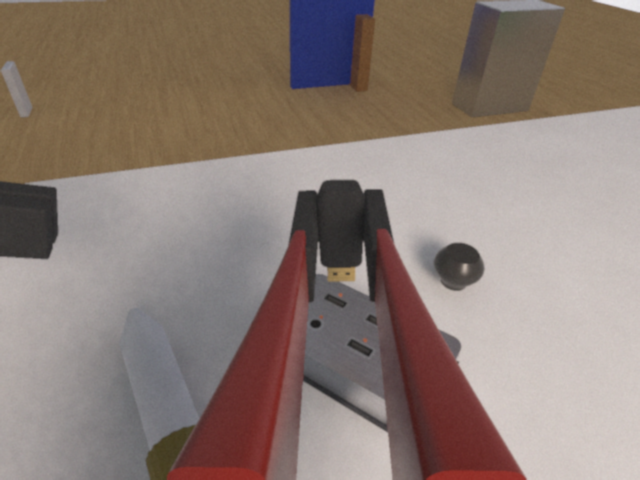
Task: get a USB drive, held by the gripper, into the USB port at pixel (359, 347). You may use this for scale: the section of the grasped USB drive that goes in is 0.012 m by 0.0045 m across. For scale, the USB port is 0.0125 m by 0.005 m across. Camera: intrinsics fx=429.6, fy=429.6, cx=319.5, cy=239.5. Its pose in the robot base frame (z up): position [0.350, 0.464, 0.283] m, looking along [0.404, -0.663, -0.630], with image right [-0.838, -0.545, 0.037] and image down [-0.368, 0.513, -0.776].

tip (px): (341, 277)
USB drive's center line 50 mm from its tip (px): (340, 192)
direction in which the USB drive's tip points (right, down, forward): [0.04, 0.67, 0.74]
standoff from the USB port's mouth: 42 mm
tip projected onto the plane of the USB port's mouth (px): (335, 337)
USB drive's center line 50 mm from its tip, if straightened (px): (350, 179)
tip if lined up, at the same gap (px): (369, 287)
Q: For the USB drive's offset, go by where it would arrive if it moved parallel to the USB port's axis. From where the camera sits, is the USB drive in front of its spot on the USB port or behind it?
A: behind
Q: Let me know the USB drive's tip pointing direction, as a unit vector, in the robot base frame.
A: [0.02, -0.18, -0.98]
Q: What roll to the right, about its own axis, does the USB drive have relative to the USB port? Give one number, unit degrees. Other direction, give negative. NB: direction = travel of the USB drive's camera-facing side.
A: 32
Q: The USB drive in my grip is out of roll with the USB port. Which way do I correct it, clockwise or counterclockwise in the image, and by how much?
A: Clockwise, by 32°.
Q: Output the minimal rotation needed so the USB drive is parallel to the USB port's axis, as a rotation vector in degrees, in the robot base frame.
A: [10, 1, 0]
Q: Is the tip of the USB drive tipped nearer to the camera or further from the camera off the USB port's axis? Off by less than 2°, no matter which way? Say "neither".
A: further
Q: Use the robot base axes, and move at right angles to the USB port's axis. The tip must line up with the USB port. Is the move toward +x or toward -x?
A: -x
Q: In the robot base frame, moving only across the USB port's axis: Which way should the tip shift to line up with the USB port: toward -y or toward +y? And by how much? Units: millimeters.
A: -y, 2 mm
